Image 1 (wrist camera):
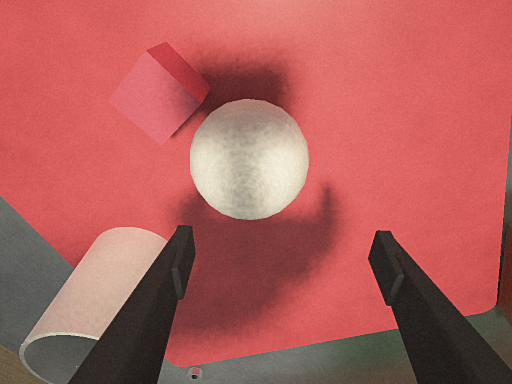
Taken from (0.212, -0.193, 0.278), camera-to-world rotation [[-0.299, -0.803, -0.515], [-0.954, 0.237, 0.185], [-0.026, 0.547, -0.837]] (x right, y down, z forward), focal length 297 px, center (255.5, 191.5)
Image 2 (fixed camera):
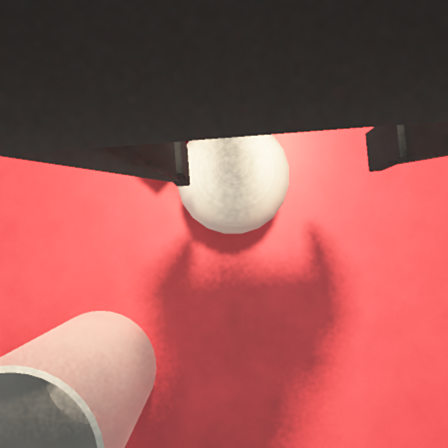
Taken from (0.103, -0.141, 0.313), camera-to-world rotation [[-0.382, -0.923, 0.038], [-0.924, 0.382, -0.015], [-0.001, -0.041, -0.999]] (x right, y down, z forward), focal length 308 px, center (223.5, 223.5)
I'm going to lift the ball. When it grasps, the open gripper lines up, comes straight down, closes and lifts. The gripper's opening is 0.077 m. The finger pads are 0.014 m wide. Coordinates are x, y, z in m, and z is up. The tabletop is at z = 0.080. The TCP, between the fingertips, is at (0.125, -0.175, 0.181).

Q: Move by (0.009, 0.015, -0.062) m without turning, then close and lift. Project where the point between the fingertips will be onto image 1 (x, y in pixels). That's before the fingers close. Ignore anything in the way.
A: (248, 165)

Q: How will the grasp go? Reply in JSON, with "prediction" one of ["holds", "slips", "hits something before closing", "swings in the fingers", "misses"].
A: {"prediction": "holds"}
